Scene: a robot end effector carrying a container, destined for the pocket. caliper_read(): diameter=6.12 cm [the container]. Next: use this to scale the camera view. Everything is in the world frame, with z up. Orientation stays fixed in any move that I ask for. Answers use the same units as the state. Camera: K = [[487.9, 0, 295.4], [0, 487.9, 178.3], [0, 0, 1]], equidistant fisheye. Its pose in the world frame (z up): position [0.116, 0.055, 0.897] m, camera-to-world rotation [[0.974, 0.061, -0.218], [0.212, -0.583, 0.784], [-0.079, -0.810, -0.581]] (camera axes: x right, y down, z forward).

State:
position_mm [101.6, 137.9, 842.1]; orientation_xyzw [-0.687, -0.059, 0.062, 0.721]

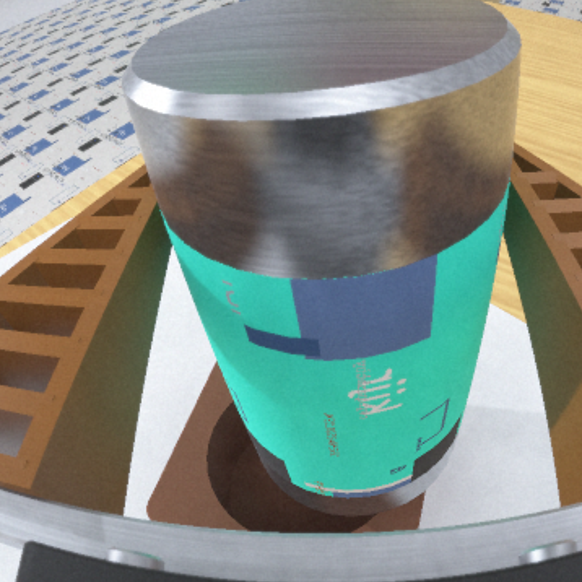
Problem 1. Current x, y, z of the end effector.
[101.6, 137.9, 842.1]
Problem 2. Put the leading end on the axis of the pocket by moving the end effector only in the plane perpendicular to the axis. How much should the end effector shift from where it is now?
[-15.6, -7.6, 0.0]
